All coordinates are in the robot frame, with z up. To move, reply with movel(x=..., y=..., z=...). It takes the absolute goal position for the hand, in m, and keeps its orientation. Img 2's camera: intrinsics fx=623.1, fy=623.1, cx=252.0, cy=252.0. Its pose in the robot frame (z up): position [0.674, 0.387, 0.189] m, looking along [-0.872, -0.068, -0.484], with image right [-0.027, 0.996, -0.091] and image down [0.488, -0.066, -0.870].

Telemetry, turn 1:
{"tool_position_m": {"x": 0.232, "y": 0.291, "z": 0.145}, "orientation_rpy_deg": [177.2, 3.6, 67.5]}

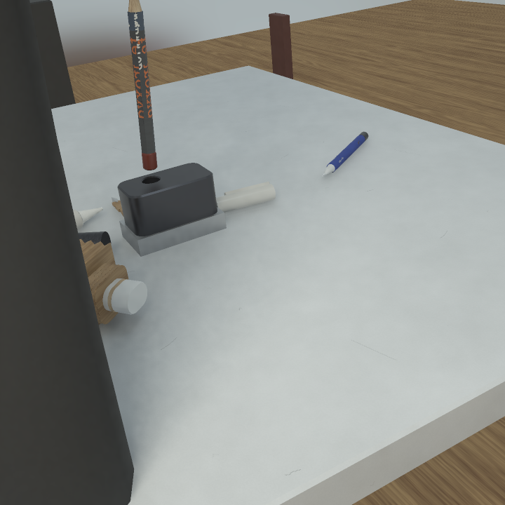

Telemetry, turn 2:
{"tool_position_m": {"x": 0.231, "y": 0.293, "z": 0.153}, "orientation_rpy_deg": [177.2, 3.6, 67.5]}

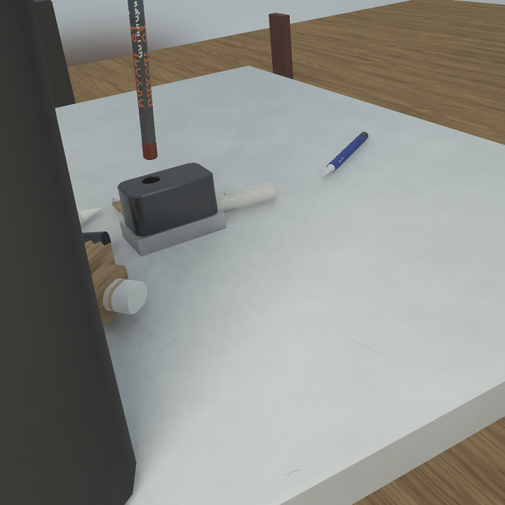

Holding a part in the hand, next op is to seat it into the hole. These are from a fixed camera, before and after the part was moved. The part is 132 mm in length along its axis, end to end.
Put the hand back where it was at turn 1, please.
movel(x=0.232, y=0.291, z=0.145)
